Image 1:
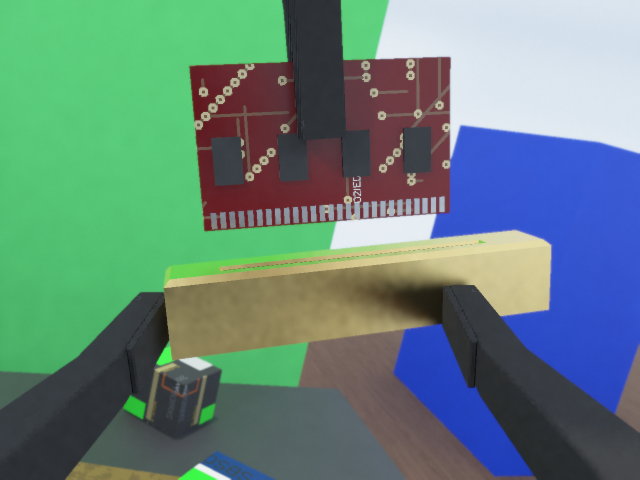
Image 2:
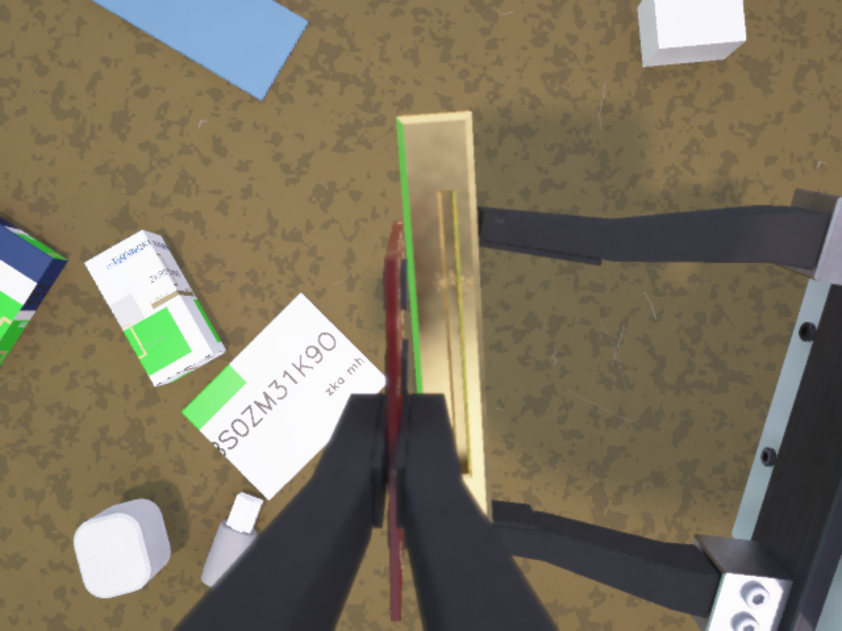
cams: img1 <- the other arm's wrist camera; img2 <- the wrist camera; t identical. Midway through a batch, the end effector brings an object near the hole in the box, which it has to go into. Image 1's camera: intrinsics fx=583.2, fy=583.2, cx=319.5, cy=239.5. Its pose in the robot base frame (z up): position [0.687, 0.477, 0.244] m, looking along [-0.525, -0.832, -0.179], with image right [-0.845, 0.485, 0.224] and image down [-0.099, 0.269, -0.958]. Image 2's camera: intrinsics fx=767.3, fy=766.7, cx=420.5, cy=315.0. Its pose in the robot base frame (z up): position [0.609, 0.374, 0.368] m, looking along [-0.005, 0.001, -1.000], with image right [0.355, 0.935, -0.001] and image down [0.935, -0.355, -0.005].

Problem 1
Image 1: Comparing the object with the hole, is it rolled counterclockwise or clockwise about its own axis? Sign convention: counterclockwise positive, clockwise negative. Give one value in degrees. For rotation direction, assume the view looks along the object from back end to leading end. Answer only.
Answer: -4

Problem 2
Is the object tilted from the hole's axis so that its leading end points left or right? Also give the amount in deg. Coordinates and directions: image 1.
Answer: 0 deg

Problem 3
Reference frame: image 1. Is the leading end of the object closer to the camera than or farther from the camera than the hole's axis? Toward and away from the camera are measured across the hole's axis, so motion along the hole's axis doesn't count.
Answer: Farther

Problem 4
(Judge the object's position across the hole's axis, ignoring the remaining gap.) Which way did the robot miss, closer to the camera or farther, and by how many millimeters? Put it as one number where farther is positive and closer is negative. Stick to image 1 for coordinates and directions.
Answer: +9.7 mm

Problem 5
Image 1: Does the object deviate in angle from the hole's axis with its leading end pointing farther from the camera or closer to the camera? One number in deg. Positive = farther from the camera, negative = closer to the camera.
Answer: 1

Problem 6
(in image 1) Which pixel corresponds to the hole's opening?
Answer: (357, 254)

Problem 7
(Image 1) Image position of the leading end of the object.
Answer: (330, 221)

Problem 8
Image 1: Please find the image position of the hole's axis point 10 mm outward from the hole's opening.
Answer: (355, 207)

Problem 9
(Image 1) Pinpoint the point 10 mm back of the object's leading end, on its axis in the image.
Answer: (328, 177)

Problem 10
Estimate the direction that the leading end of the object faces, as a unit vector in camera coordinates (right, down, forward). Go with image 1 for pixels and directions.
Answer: [0.04, 0.97, 0.23]

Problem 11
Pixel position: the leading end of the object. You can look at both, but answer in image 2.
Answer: (399, 370)

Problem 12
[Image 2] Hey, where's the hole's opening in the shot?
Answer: (455, 342)

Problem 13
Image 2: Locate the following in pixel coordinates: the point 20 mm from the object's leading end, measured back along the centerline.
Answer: (396, 412)

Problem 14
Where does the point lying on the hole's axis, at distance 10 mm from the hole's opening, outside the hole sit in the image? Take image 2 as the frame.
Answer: (457, 359)

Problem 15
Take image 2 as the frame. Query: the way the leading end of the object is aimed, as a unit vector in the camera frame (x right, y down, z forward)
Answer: [0.00, -0.27, 0.96]

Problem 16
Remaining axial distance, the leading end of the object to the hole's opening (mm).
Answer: 5.5 mm

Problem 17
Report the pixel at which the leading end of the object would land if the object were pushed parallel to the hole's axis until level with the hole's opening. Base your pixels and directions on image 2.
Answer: (401, 361)

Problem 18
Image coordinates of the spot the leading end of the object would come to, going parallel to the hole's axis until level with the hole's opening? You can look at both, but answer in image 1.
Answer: (331, 245)
